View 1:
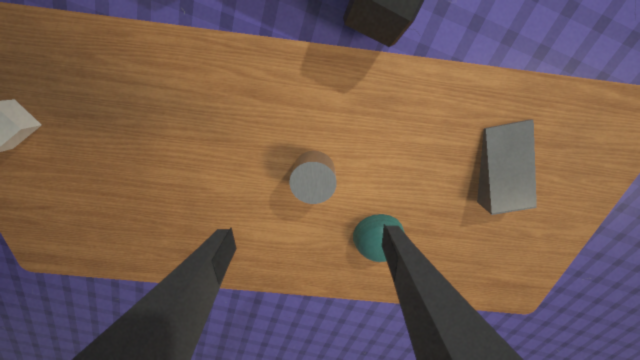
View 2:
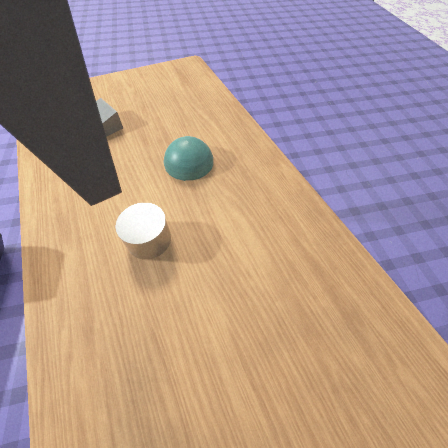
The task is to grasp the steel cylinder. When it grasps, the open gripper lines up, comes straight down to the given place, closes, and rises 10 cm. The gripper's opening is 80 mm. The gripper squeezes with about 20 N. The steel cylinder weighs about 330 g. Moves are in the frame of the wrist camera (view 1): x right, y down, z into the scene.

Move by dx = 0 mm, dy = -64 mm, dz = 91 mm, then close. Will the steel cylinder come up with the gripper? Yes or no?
No

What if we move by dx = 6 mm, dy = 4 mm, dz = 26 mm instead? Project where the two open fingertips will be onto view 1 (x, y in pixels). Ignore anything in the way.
[257, 235] and [380, 232]

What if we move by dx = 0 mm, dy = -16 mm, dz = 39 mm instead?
[254, 201] and [367, 199]

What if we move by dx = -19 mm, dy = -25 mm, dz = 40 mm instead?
[228, 189] and [340, 186]

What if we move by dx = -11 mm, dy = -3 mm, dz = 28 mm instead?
[233, 223] and [353, 221]

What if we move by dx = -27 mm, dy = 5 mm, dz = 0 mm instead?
[184, 247] and [331, 244]

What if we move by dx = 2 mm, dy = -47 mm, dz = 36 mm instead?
[256, 158] and [371, 155]

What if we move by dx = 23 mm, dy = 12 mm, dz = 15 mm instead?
[281, 251] and [414, 249]

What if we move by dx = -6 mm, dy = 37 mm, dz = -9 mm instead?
[214, 316] and [374, 314]
